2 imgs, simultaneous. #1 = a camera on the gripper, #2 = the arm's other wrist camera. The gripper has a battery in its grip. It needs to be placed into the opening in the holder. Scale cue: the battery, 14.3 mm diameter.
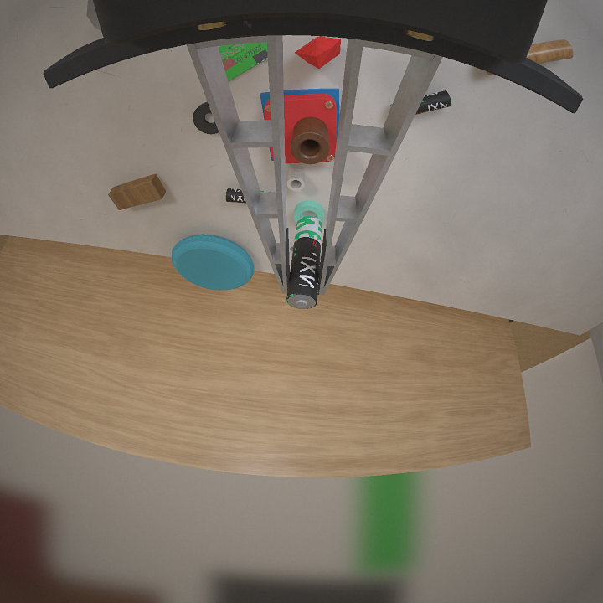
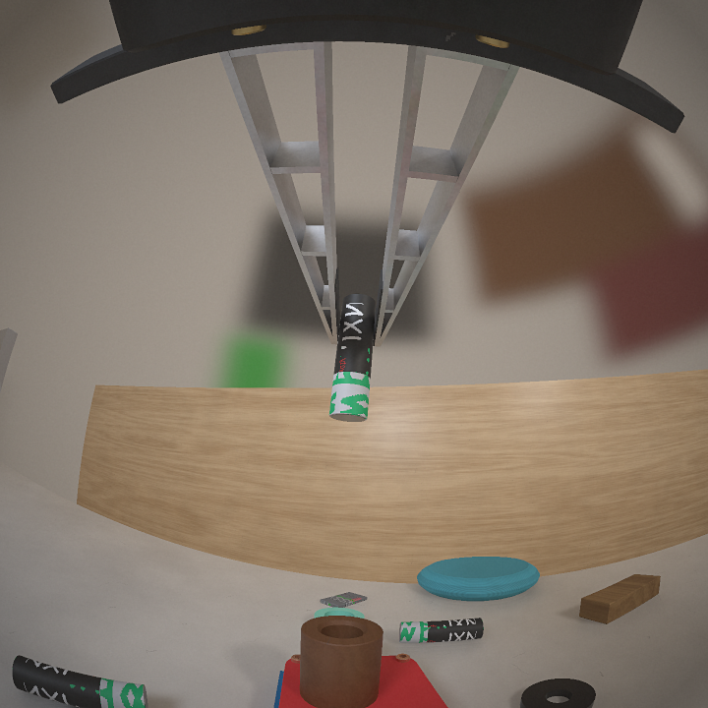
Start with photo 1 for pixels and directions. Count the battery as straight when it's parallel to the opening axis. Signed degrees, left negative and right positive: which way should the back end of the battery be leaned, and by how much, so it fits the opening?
+2°

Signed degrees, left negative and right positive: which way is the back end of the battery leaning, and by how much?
-2°

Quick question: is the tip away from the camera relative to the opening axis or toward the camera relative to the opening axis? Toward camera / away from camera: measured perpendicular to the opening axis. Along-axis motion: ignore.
away
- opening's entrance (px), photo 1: (309, 149)
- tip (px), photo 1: (309, 224)
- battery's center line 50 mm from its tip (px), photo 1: (301, 302)
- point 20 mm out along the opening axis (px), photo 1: (309, 163)
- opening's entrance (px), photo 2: (342, 628)
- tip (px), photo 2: (348, 418)
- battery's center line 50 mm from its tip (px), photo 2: (359, 302)
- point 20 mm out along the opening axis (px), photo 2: (344, 579)
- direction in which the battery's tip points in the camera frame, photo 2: [-0.09, 0.92, -0.38]
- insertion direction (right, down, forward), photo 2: [-0.05, 0.92, -0.38]
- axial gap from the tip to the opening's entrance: 79.4 mm
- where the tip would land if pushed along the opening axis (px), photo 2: (337, 625)
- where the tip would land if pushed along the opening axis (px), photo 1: (312, 152)
